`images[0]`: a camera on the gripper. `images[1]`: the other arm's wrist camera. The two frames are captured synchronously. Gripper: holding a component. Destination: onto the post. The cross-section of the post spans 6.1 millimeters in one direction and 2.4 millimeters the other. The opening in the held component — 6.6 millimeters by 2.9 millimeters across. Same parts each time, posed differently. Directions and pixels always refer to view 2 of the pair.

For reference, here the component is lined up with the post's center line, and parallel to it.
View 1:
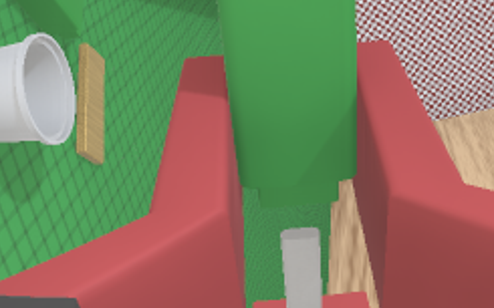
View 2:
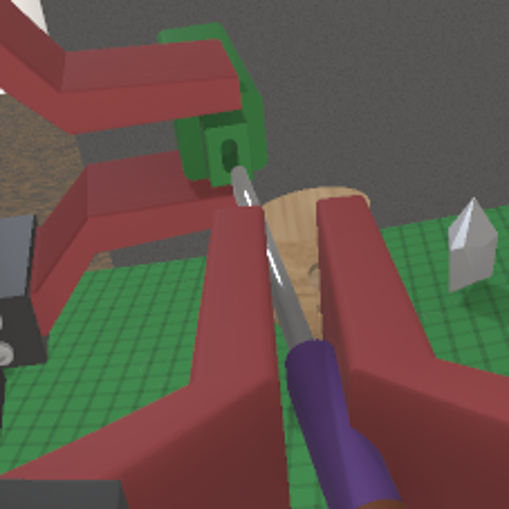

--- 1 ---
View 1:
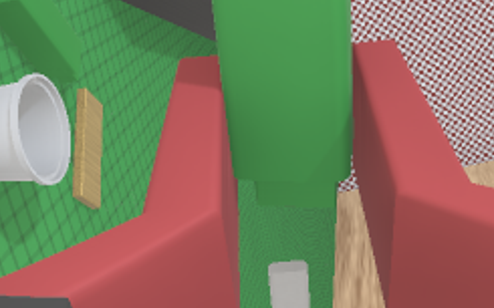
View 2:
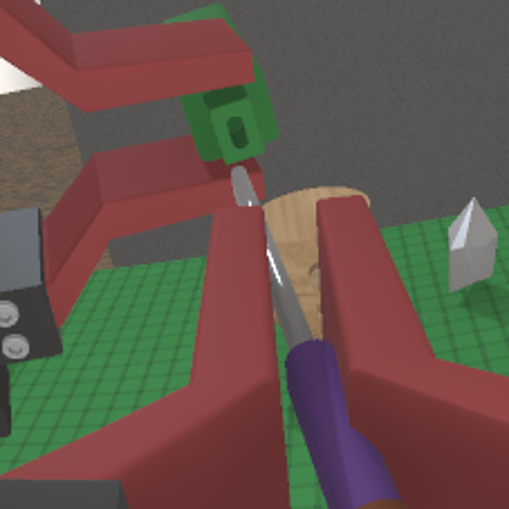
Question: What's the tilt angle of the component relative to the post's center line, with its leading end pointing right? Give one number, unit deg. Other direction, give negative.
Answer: 0
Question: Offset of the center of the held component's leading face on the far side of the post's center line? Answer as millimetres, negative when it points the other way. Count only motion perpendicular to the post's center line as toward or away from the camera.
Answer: -2.0
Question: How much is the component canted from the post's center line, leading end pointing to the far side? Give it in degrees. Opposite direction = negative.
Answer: 0
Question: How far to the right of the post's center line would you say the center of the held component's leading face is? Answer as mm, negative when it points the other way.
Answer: 2.8
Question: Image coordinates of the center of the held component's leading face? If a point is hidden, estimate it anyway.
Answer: [237, 132]

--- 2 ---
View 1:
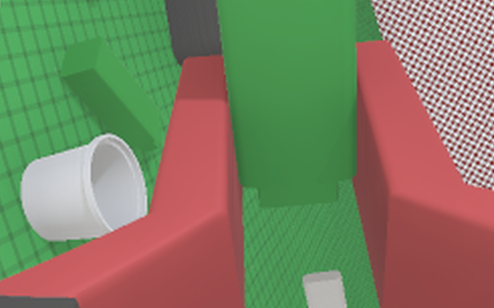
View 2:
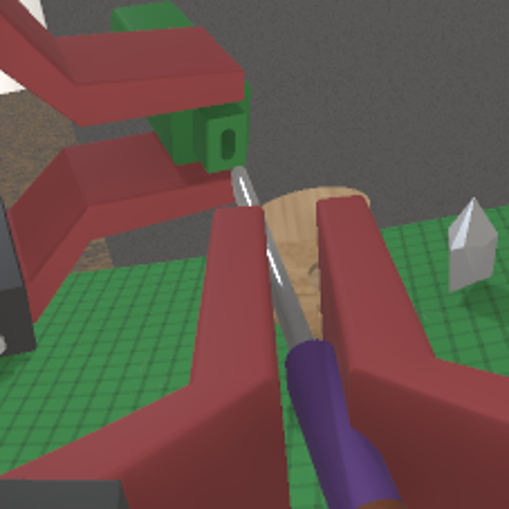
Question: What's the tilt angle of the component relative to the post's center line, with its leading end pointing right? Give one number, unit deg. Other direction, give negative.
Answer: 11
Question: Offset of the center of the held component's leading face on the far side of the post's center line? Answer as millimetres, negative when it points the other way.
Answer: 1.2
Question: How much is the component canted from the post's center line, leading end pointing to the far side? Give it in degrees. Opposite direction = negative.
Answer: 10
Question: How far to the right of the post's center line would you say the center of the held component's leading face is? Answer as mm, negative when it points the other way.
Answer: 0.4
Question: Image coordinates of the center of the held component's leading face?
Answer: [227, 144]

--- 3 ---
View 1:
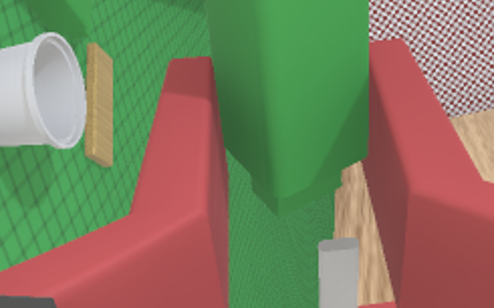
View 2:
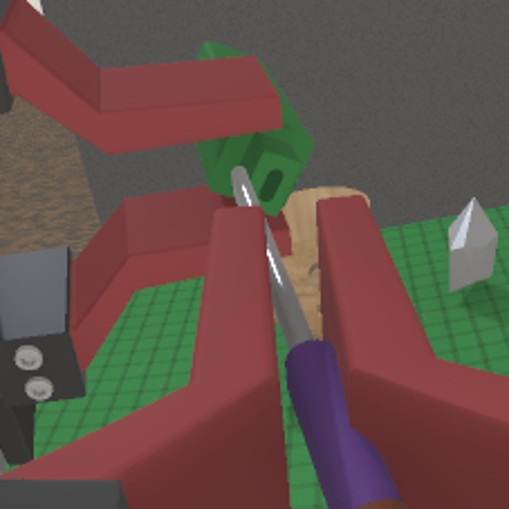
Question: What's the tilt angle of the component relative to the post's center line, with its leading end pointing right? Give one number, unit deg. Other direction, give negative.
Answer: 0
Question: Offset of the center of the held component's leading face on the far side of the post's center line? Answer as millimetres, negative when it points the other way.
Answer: 6.7
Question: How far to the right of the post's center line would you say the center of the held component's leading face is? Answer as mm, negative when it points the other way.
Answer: 4.6
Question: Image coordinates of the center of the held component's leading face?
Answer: [270, 185]

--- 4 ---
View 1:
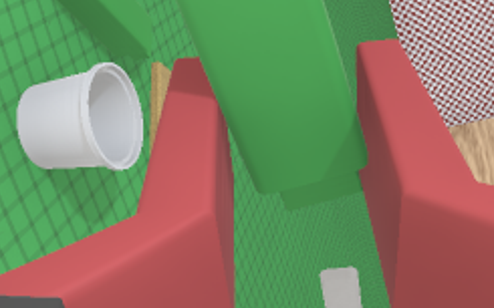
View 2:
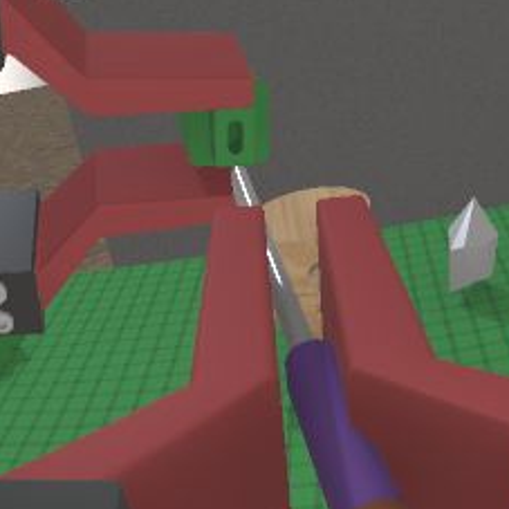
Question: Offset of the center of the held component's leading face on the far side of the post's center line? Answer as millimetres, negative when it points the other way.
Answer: 1.2
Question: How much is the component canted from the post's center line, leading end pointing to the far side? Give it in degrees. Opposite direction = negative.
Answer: -8
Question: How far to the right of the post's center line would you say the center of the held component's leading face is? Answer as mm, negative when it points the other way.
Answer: 2.1
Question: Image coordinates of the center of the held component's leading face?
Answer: [235, 137]

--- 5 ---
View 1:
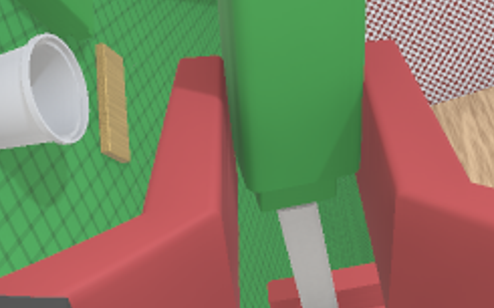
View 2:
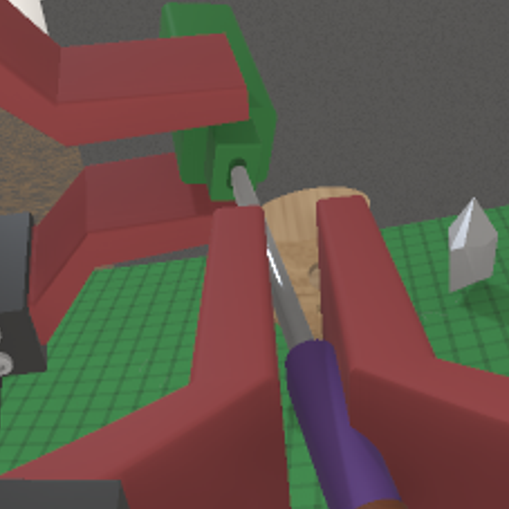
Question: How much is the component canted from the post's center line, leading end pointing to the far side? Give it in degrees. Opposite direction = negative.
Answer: 8
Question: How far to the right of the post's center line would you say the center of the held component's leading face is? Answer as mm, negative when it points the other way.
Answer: 0.0
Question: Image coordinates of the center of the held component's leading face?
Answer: [236, 174]
